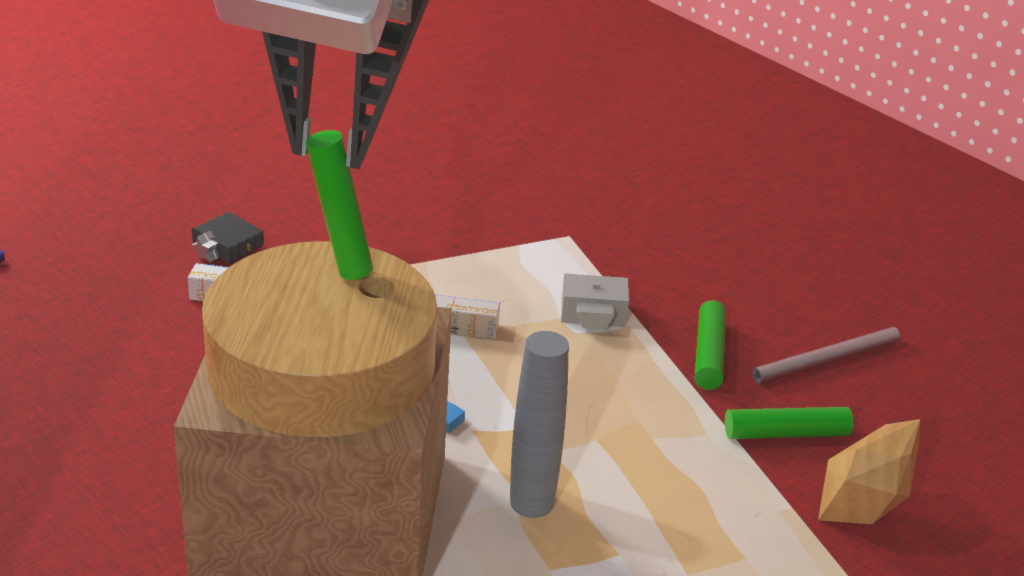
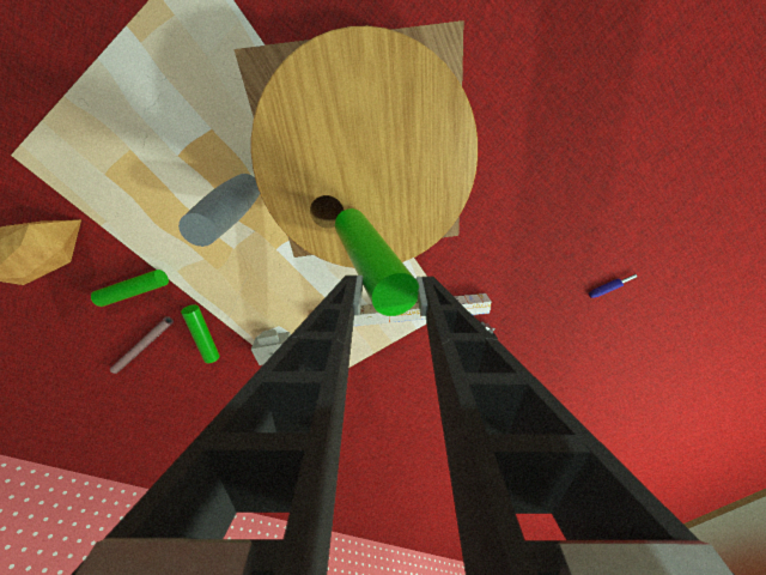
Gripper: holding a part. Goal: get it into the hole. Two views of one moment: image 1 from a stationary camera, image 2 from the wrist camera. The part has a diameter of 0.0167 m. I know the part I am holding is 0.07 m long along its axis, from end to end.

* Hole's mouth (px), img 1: x=376, y=287
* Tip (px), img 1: x=356, y=270
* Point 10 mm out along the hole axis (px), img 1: x=377, y=269
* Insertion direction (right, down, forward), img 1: [-0.06, 0.82, 0.56]
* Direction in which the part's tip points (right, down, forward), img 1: [0.15, 0.83, 0.53]
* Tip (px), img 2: x=350, y=224
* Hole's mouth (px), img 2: x=327, y=212
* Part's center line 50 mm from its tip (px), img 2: x=378, y=268
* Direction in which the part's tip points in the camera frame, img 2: [-0.30, -0.50, 0.82]
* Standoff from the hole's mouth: 4 mm
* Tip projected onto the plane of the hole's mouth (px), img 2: x=351, y=222
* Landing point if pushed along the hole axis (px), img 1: x=356, y=277
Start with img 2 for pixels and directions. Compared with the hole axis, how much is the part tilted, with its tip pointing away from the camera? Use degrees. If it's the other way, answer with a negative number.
2
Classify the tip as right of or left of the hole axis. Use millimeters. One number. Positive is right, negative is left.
13
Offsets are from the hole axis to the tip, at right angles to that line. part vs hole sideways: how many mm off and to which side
13 mm, right
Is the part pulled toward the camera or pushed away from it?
pushed
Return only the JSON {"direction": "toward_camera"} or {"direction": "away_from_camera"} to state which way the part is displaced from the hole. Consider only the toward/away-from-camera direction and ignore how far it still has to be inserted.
{"direction": "away_from_camera"}
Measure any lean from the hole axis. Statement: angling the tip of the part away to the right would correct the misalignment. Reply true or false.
true
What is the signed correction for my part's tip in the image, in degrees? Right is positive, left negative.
12°
